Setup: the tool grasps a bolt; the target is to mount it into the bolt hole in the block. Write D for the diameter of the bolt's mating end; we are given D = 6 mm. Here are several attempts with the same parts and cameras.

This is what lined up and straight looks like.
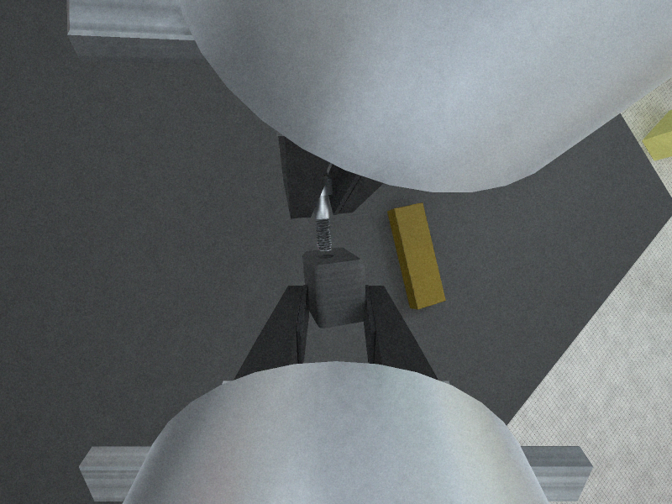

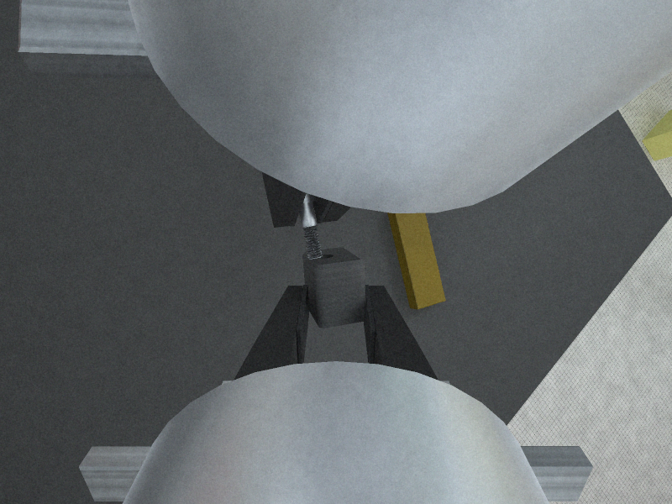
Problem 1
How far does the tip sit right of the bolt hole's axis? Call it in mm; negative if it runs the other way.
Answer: -3.9

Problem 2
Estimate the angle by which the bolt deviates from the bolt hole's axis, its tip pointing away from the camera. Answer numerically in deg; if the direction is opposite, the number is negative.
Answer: -2

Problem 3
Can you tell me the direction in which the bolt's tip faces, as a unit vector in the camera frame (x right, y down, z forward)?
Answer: [0.17, 0.97, 0.20]

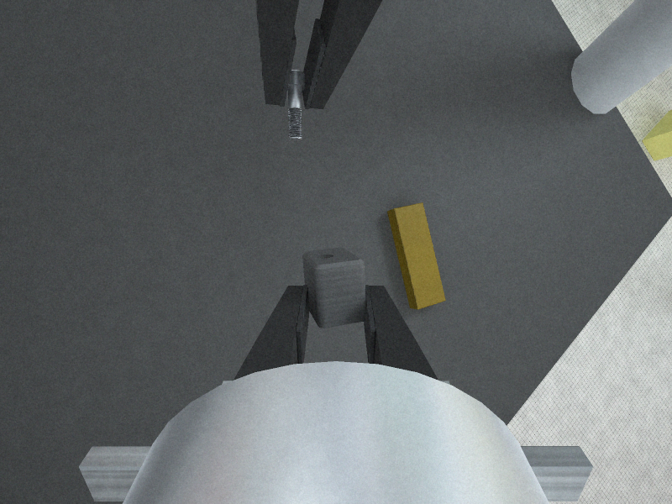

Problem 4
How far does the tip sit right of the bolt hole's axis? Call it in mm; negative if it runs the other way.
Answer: -8.7

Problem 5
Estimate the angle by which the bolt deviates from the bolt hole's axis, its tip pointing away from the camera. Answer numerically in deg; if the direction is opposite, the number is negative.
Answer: -7

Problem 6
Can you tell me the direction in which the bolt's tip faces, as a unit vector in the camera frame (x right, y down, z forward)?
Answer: [0.00, 1.00, 0.09]

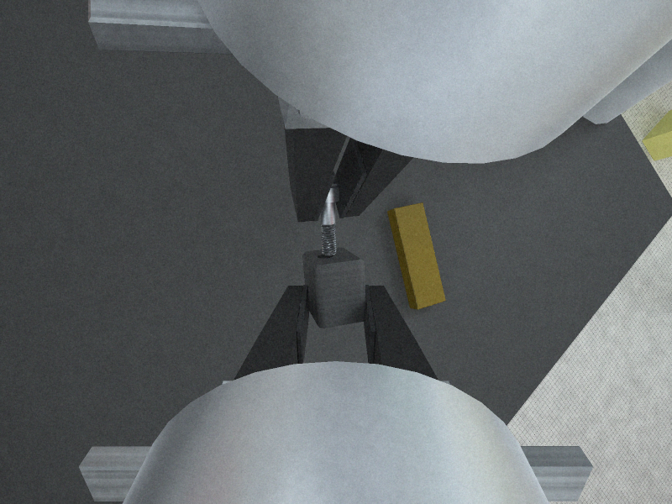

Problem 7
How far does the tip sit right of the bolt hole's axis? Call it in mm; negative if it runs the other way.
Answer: 1.7

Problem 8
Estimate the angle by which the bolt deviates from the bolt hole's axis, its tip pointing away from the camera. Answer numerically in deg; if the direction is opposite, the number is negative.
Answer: 5

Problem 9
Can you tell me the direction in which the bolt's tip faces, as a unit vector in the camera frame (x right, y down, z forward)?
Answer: [0.02, 0.95, 0.32]

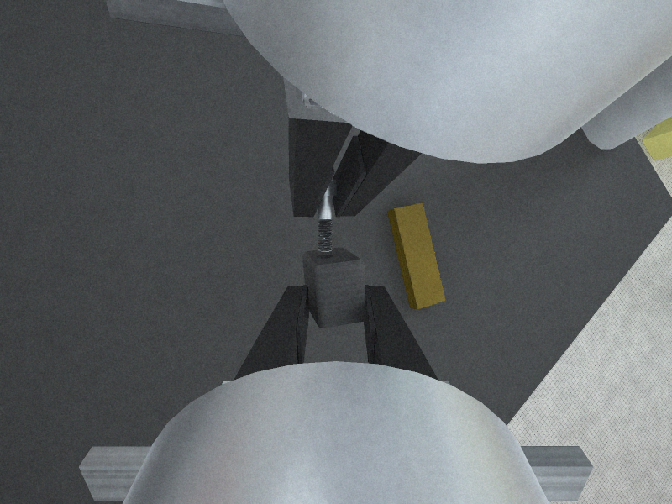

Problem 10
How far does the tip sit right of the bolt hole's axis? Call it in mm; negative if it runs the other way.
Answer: 0.1

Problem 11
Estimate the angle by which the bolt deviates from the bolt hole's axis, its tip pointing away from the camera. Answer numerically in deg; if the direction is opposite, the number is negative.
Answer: -5

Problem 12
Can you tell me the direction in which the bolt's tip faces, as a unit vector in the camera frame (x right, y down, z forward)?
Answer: [-0.01, 0.99, 0.14]

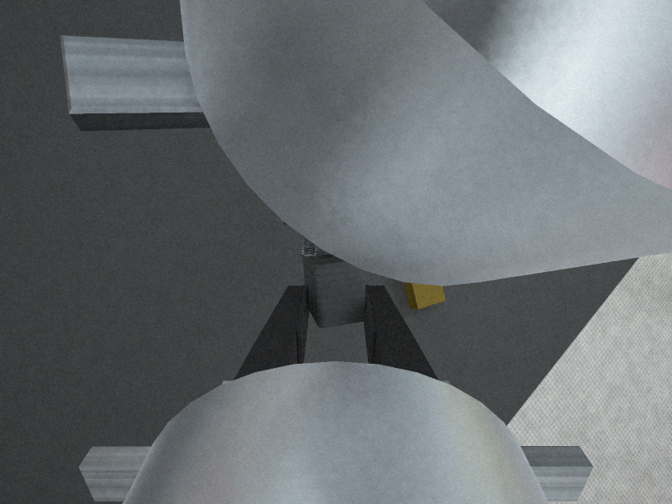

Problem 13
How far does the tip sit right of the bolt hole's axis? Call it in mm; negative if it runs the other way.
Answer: -6.4

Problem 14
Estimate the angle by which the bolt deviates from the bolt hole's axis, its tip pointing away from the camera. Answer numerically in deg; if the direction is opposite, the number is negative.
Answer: 1

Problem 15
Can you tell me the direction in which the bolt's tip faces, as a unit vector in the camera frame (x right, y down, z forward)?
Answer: [-0.10, 0.97, 0.24]

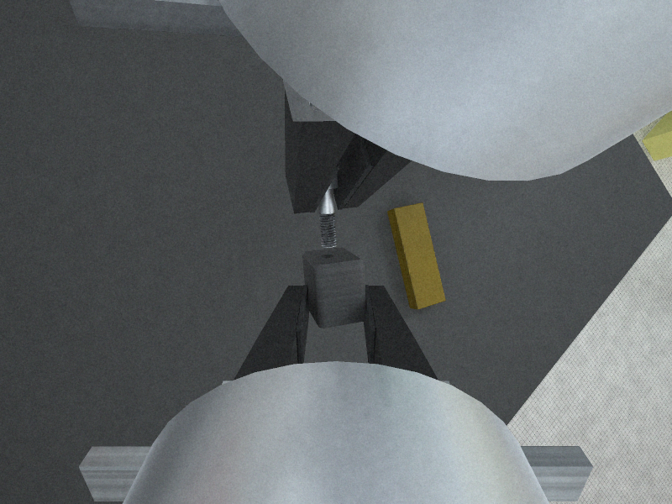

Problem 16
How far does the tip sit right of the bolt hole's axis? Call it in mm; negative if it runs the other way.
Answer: 1.8

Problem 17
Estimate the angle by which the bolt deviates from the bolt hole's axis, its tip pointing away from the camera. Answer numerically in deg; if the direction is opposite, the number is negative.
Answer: 1

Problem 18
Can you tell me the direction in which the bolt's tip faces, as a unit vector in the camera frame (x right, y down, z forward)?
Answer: [0.06, 0.97, 0.24]

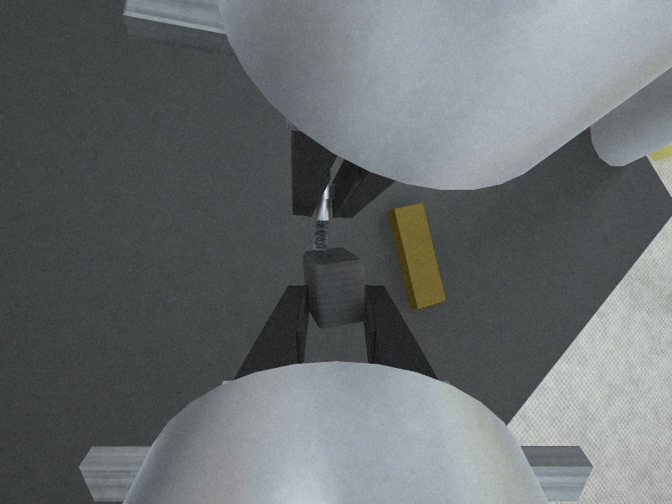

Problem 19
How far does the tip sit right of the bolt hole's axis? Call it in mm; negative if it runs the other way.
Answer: -2.0

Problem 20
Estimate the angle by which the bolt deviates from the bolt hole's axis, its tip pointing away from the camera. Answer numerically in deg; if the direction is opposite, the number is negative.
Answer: 1

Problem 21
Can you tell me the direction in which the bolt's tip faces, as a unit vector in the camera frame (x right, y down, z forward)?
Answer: [-0.09, 0.97, 0.23]
